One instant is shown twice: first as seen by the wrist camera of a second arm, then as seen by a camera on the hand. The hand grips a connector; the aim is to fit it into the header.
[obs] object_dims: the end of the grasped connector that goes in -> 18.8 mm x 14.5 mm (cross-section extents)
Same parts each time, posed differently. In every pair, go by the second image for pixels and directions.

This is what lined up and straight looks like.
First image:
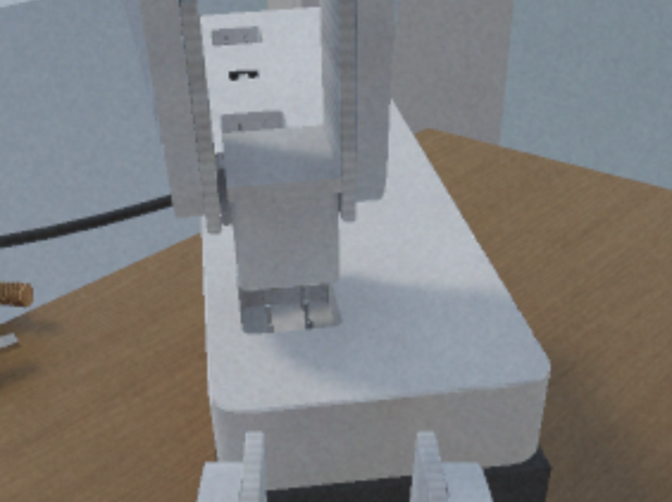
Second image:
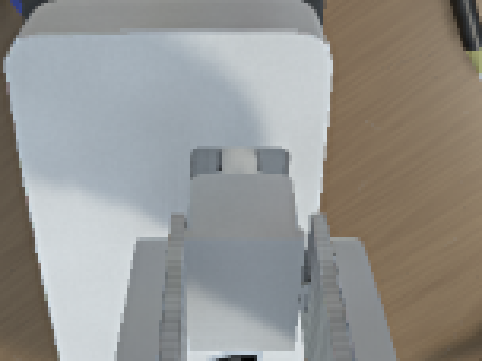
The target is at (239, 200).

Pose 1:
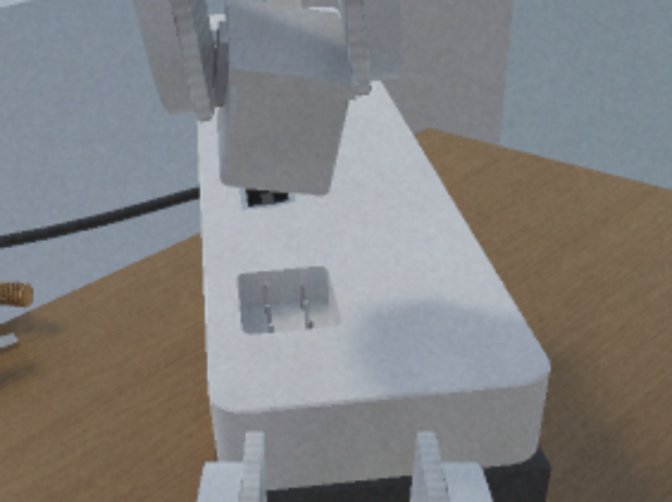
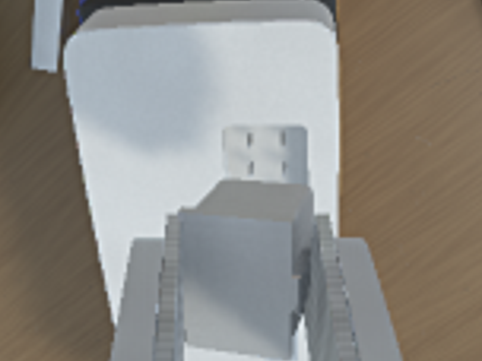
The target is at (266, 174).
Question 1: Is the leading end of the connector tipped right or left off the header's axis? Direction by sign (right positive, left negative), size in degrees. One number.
+13

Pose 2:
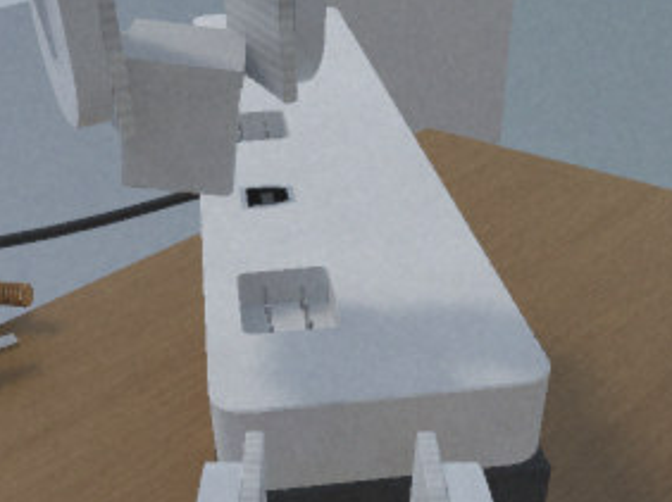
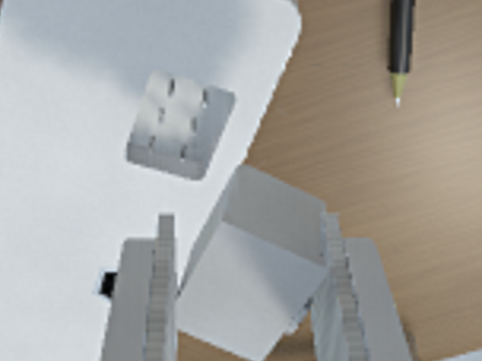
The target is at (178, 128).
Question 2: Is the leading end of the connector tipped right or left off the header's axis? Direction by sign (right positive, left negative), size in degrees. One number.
+9

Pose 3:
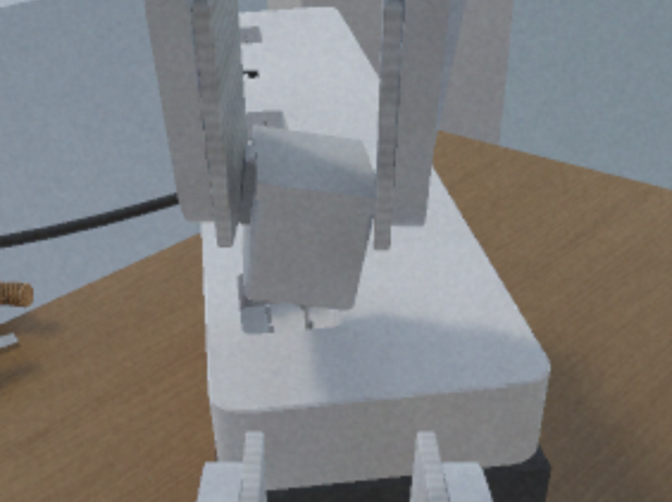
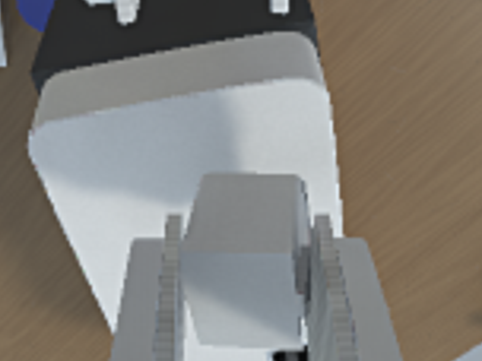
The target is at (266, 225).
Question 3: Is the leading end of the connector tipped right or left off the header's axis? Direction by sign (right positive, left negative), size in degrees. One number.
+12

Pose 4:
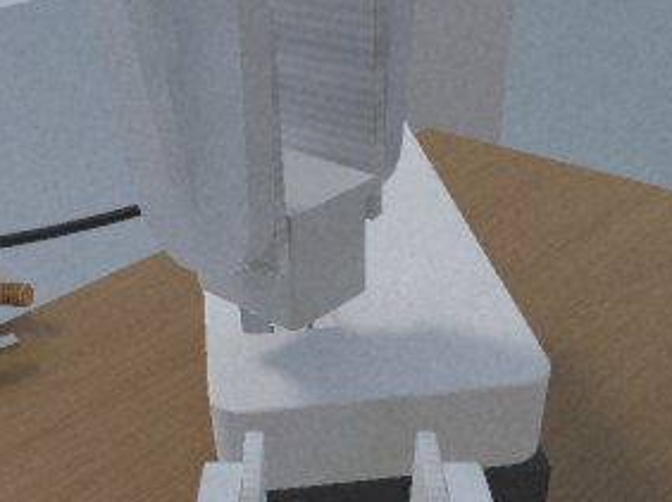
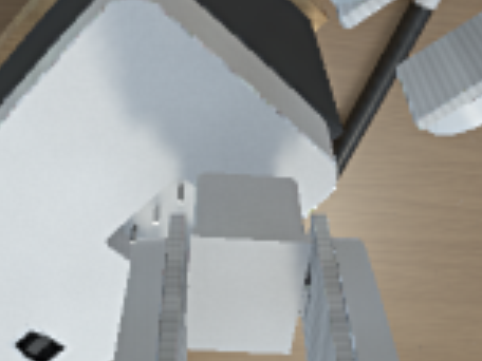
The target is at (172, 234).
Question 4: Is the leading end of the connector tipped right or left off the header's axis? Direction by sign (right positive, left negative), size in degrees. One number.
0
